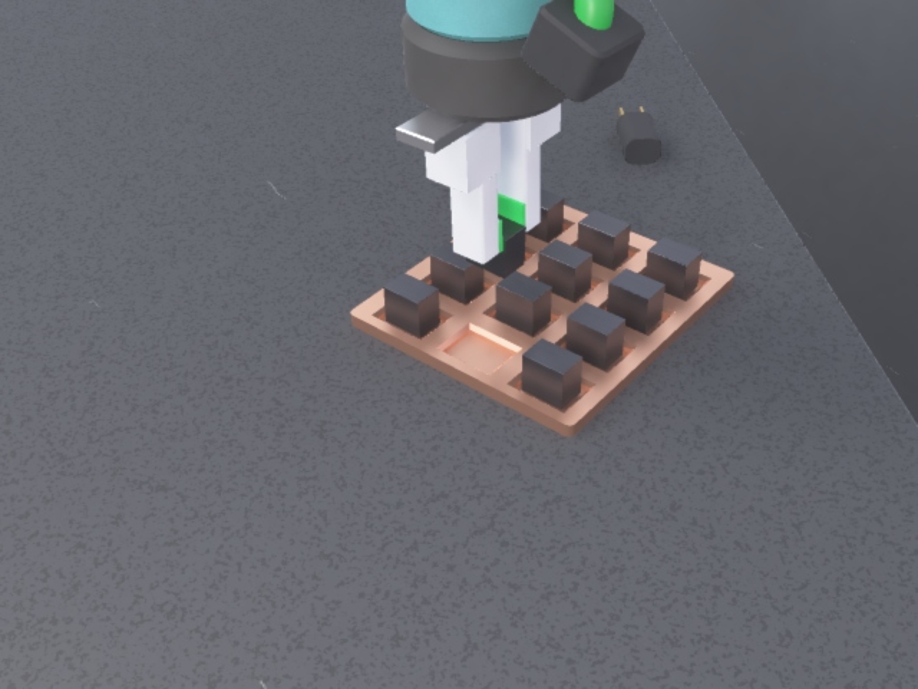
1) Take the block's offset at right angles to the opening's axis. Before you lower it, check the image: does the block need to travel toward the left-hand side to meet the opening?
Yes
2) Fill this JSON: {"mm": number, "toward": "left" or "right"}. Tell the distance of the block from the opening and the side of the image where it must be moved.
{"mm": 7.6, "toward": "left"}
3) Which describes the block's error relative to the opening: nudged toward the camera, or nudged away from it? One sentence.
It's nudged away from the camera.
